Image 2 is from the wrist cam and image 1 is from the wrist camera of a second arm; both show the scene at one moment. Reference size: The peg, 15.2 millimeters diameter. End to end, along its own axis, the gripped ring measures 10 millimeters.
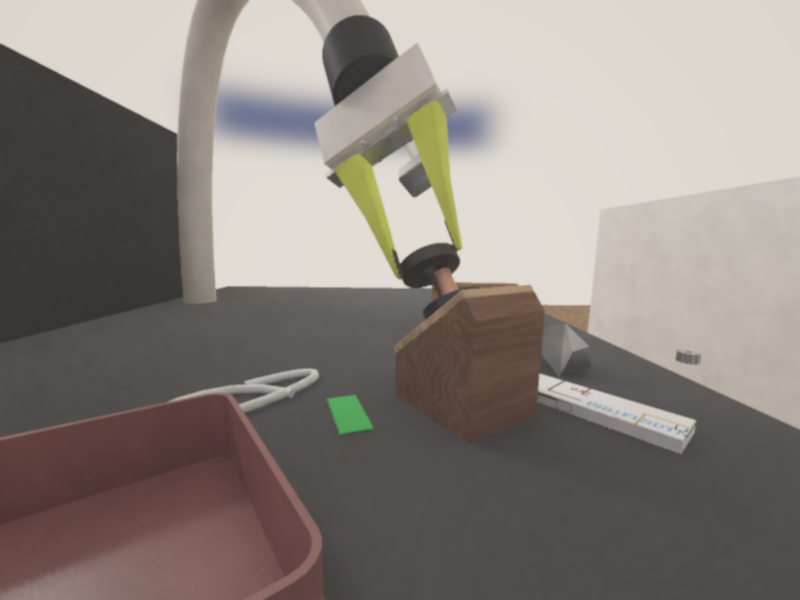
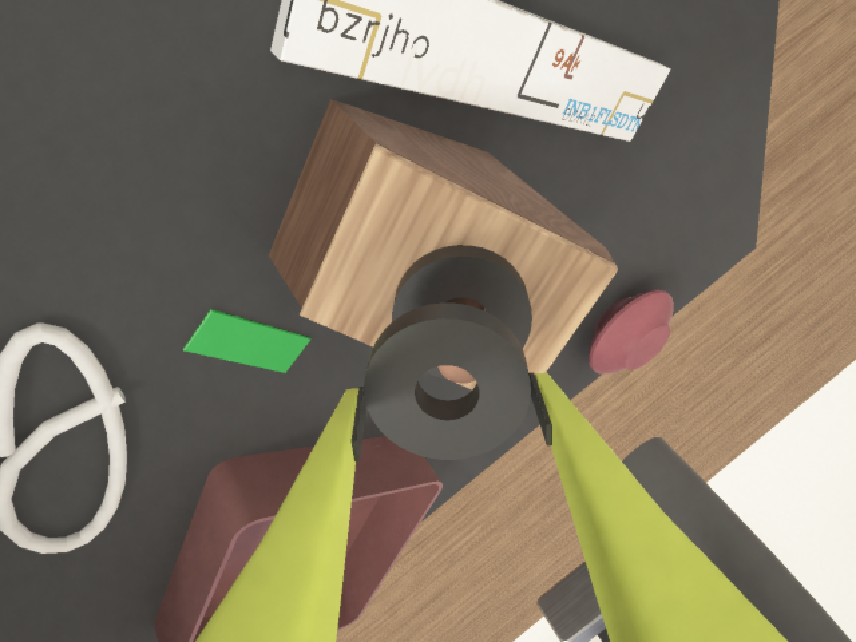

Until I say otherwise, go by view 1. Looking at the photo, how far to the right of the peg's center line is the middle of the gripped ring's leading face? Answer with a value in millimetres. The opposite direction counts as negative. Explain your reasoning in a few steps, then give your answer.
Leading end at [432, 272], peg at [440, 273]
Gap along the axis ≈ 3.1 mm
Pushed straight on, it lands at [433, 275]
Its miss has a component of 7.0 px to the left
Scale that way ≈ 1.37 px/mm
Offset = 7.0 / 1.37 = 5.1 mm
=> -5.1
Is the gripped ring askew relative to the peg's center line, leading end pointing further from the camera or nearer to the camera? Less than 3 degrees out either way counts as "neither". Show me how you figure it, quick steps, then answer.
Leading end at [432, 272]
10 mm back along its center line: [427, 261]
If it were straight, that would be at [427, 261]
The difference has a component of 0.2 px further from the camera
At about 0.57 px/mm, that's 0.2 / 0.57 = 0.4 mm
Its back end leans asin(0.4 / 10) = 2° that way, so its leading end points nearer to the camera
=> neither
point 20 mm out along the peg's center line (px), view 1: [430, 251]
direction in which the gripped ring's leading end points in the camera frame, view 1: [0.31, 0.86, -0.39]
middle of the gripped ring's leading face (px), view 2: [447, 374]
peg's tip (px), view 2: [463, 361]
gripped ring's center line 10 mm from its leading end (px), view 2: [447, 393]
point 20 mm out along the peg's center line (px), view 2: [464, 402]
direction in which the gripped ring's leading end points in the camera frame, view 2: [0.04, -0.44, 0.90]
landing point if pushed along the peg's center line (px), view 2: [447, 368]
